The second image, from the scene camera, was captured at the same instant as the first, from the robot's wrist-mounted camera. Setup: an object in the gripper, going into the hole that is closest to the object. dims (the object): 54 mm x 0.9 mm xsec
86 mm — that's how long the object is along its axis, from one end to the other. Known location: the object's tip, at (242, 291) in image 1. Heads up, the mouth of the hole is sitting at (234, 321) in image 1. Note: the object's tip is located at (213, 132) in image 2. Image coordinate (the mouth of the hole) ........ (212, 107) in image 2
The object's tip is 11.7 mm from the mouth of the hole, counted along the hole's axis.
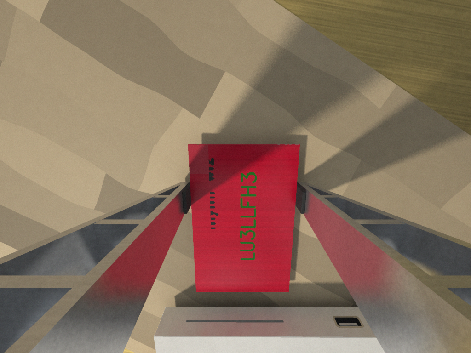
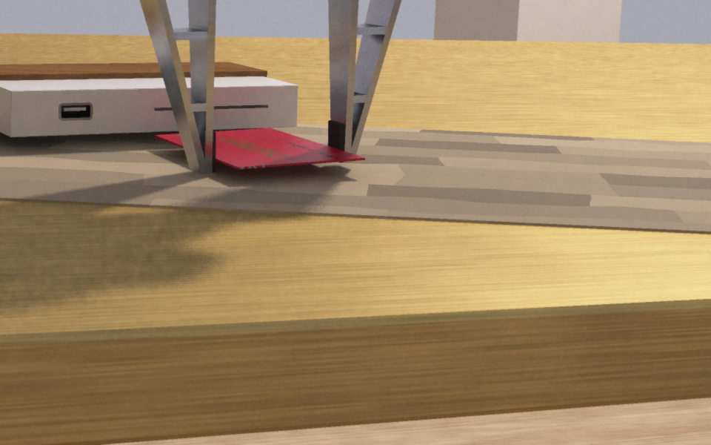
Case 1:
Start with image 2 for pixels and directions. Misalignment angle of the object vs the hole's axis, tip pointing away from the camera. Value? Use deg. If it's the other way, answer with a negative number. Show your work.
If it were straight, the object would be seen about 26° from end-on
It's seen about 25° from end-on
Its rear end leans 26 - 25 = 1° toward the camera, so its tip points away from the camera
So: +1
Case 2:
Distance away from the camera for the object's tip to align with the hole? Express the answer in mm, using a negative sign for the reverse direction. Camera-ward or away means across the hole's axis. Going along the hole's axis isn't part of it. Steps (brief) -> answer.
Image 2: tip at (213, 132), hole at (212, 107)
Image 1: tip at (242, 291), hole at (234, 321)
Let g be the gap along the axis, d the offset away from image 2's camera, and s the offset downward in image 2
s ≈ 10.0 mm
In image 2 it looks 3.4 mm out along the axis: 0.44 g + 0.9 d - 0.02 s = 3.4
In image 1 it looks 14.3 mm out along the axis: 0.67 g + 0.27 d + 0.69 s = 14.3
Solving: g = 11.7 mm, d = -1.7 mm
So: +1.7
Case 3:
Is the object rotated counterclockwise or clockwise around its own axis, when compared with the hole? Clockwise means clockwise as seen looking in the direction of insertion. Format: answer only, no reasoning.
Counterclockwise
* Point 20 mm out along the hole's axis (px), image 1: (233, 291)
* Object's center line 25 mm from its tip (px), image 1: (242, 254)
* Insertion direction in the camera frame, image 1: [0.02, 0.97, 0.26]
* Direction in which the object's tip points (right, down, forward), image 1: [0.00, 0.97, 0.26]
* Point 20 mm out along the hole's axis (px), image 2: (232, 113)
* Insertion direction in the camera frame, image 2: [-0.50, -0.19, 0.84]
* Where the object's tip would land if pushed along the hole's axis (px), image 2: (202, 128)
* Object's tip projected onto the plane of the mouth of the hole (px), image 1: (242, 308)
